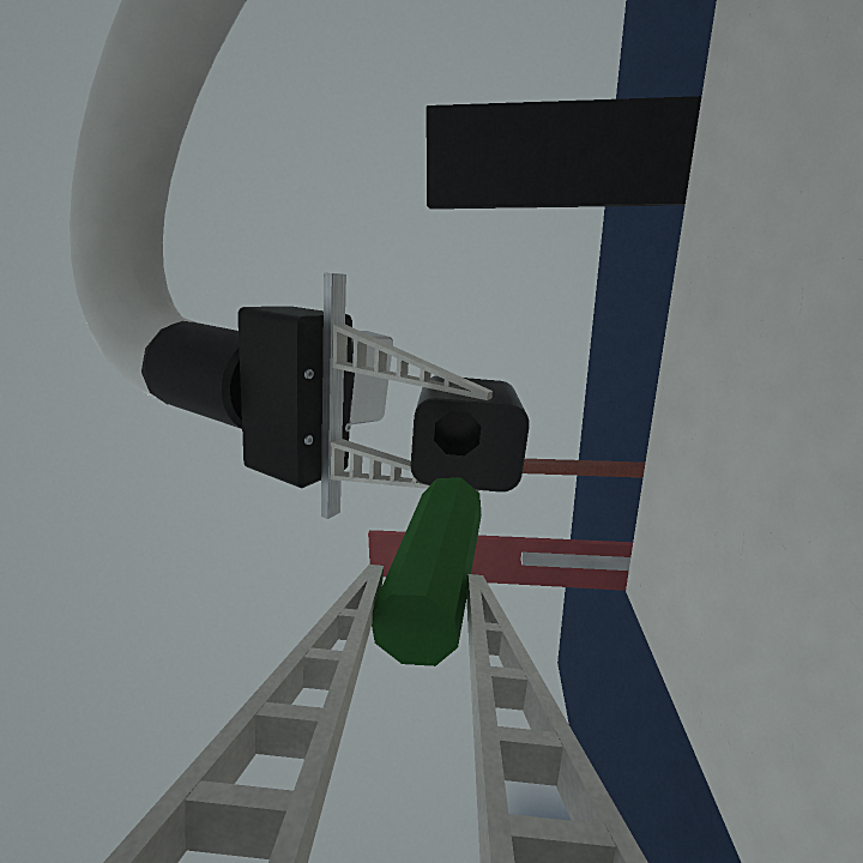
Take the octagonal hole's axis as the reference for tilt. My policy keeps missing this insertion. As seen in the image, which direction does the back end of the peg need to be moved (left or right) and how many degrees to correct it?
Right, 8 degrees
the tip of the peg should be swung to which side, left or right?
left
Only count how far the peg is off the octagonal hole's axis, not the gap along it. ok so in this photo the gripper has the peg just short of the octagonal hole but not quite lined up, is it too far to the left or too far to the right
too far to the left
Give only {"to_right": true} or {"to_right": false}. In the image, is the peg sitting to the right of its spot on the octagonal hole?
{"to_right": false}
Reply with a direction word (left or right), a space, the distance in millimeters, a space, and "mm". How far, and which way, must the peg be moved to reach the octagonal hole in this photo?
right 1.7 mm
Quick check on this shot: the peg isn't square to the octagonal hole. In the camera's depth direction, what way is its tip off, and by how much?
Toward the camera, 3°
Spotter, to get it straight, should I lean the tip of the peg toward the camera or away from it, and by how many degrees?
Away from the camera, 3°
